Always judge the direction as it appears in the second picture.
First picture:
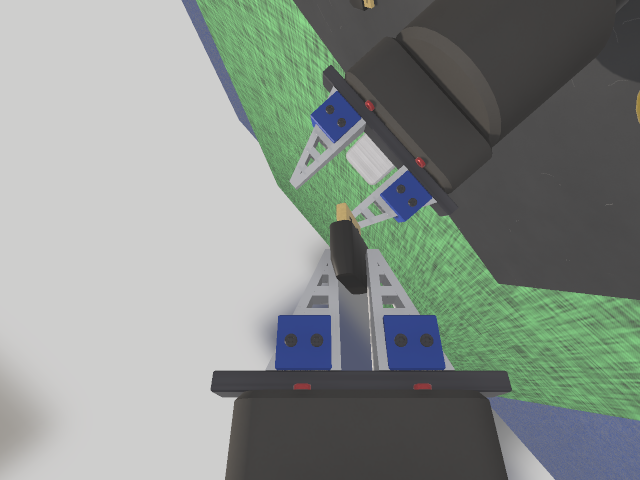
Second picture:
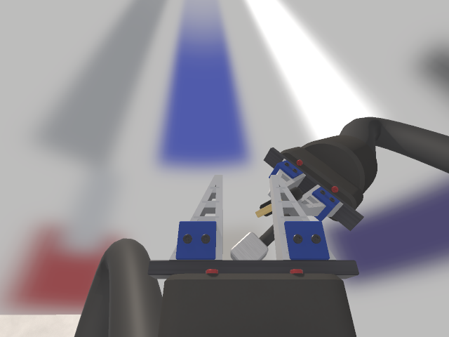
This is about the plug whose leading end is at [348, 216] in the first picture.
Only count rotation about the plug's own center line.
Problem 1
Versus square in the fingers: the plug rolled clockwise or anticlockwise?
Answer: Clockwise
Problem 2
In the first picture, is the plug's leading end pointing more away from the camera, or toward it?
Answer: Away
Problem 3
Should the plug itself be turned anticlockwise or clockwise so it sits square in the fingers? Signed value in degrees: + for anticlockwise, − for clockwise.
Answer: 23
